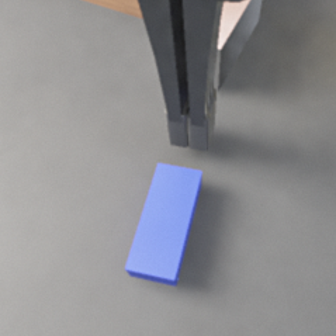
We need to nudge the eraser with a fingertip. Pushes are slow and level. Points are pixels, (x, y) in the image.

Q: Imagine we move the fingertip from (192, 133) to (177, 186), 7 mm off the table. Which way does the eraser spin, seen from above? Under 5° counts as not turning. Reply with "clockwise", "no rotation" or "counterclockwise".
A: no rotation
